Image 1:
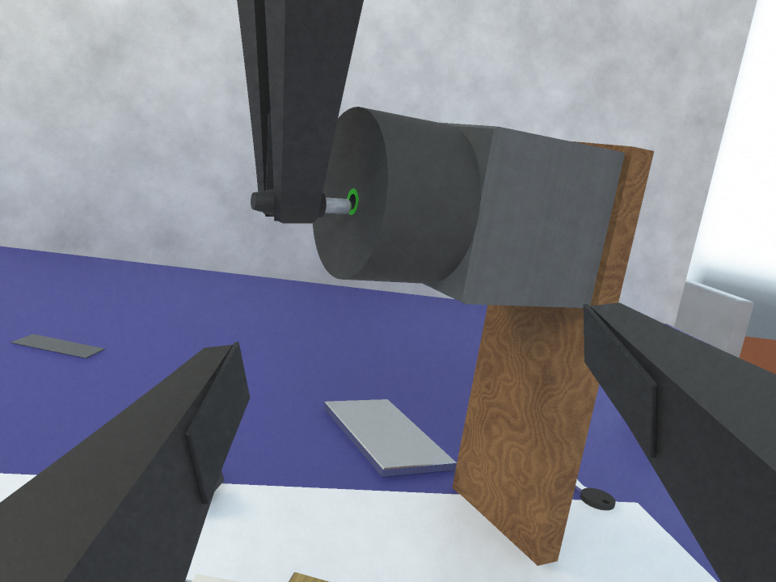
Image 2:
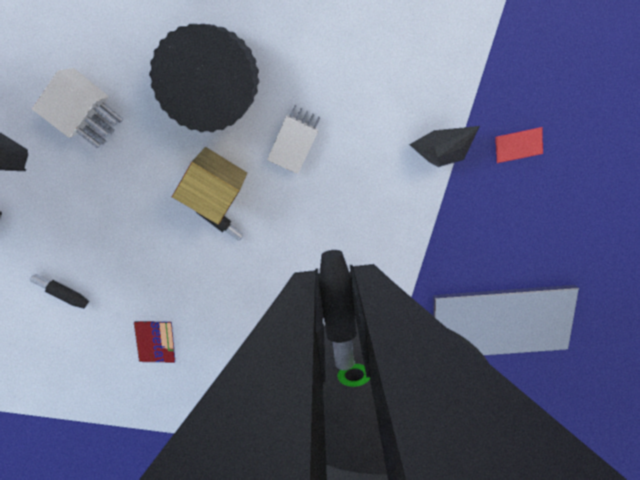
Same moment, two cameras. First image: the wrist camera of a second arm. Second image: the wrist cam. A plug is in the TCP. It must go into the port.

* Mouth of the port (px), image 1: [352, 201]
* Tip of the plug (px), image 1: [349, 206]
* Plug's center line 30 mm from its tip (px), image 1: [269, 202]
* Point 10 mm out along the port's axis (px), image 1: [327, 198]
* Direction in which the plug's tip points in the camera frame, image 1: [0.87, -0.01, 0.49]
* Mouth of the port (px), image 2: [354, 374]
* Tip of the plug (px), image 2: [345, 366]
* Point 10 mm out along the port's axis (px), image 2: [351, 346]
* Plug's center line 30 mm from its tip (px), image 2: [334, 273]
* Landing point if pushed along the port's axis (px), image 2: [345, 371]
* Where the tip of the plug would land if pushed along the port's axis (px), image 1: [354, 207]
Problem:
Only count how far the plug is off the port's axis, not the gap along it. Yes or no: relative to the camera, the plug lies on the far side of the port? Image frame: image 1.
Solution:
No
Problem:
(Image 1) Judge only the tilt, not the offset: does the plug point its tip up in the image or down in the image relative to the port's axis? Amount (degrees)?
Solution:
Up, 2.7°
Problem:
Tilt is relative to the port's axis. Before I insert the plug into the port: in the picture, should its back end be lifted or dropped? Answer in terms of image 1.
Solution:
Lifted
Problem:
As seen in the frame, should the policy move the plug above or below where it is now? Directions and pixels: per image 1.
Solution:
Above
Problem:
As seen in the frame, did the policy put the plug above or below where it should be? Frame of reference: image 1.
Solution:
Below
